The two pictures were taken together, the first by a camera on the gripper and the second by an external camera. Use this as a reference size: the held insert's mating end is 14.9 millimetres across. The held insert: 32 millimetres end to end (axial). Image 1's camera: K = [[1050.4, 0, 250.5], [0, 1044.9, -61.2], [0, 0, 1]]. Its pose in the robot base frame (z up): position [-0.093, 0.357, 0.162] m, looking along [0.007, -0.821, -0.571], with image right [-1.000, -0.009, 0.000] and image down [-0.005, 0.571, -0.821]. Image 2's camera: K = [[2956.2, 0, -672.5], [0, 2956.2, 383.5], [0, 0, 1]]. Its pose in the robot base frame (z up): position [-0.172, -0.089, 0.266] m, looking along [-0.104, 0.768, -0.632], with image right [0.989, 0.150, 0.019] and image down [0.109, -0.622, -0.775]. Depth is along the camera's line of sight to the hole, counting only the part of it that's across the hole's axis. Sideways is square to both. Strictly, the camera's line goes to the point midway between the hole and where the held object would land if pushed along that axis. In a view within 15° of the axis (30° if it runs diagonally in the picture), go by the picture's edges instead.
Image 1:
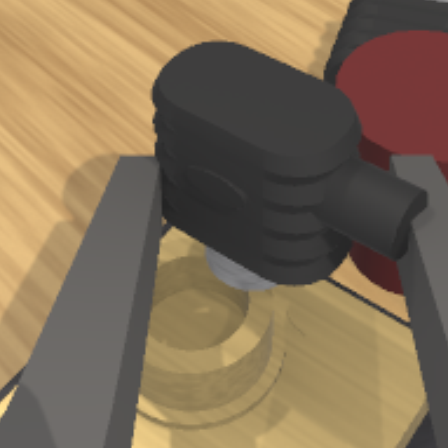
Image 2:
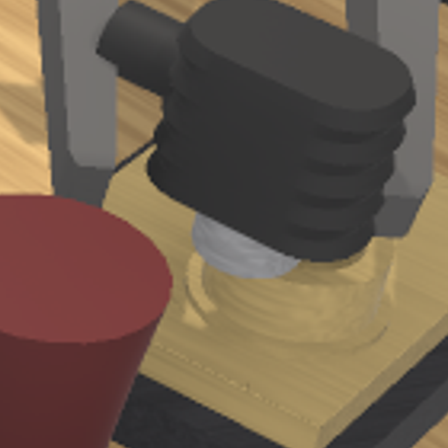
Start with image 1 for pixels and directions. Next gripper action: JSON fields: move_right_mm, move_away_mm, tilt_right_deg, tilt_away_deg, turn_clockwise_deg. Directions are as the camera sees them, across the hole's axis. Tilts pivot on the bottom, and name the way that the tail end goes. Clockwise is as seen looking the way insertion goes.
{"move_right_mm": -9.3, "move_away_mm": -6.7, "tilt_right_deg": 0, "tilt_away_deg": -3, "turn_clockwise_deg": 0}
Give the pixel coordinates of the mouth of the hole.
(193, 300)
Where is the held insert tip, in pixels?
(253, 253)
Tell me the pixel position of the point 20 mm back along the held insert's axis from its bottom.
(254, 160)
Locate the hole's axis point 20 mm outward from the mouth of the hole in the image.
(188, 212)
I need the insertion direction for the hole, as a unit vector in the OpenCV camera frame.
[0.00, 0.82, 0.57]
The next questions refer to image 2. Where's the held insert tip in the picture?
(245, 246)
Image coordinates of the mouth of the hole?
(304, 234)
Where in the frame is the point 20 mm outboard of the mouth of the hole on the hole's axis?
(338, 113)
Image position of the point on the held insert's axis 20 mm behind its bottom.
(278, 128)
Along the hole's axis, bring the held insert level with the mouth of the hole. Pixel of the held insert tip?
(242, 257)
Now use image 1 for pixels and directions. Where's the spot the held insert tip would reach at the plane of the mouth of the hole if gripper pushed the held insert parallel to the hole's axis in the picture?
(253, 262)
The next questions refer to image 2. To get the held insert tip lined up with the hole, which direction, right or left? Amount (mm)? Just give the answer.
right, 7.0 mm
